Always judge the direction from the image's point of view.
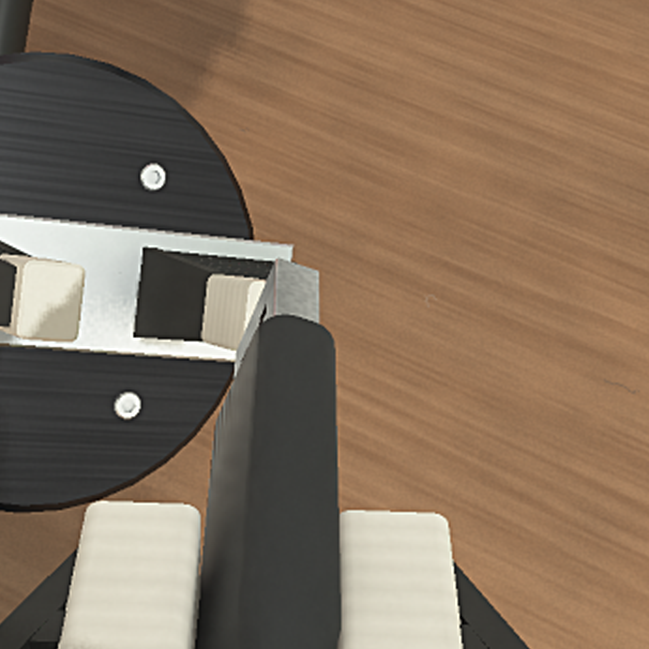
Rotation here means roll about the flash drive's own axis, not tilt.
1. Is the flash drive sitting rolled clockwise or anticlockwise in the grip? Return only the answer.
clockwise

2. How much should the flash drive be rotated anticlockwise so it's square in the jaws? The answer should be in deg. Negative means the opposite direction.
18
